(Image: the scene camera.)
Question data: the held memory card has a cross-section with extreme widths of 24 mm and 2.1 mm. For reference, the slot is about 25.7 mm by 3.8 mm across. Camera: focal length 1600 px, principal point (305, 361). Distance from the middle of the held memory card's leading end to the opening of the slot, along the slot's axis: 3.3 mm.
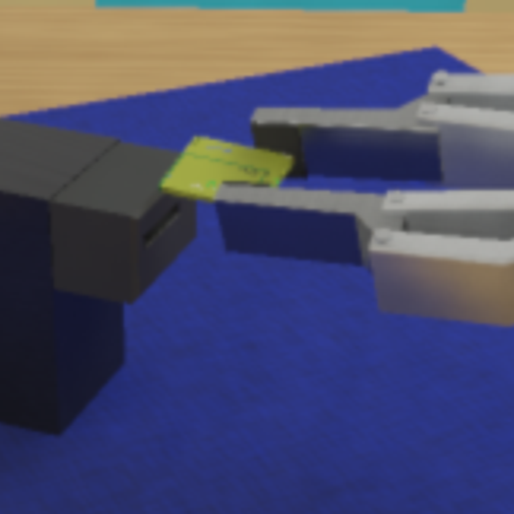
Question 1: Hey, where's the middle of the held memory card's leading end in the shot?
(177, 163)
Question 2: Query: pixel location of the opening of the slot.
(162, 224)
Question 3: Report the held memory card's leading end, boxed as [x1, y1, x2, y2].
[157, 135, 196, 191]
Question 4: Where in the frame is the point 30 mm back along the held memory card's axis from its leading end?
(270, 183)
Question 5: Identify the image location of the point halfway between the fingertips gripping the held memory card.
(242, 178)
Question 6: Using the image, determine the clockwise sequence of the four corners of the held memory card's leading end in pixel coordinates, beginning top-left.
(195, 135), (196, 141), (158, 191), (157, 185)
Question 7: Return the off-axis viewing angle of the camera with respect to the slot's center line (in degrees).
69 degrees
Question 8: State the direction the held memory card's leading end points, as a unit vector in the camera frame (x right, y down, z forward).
[-0.91, -0.24, 0.33]
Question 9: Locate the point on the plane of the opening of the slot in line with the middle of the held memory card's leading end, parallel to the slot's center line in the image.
(166, 161)
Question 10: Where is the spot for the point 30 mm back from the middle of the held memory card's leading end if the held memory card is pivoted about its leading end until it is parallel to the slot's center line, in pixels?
(274, 180)
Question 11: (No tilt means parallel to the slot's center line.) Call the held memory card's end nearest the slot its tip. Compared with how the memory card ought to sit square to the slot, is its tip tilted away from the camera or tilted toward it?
Away from the camera
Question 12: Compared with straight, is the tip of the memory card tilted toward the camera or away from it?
The tip is tilted 5° away from the camera.
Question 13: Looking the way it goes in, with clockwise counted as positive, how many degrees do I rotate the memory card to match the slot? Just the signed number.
+16
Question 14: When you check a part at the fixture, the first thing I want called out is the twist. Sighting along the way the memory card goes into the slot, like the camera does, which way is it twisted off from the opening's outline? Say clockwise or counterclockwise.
counterclockwise
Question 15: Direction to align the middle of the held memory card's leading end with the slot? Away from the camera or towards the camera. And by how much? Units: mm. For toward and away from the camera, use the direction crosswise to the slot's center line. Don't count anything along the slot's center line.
Hard to tell from this view: probably between 1 mm towards and 10 mm away. A closer look or another angle would help.
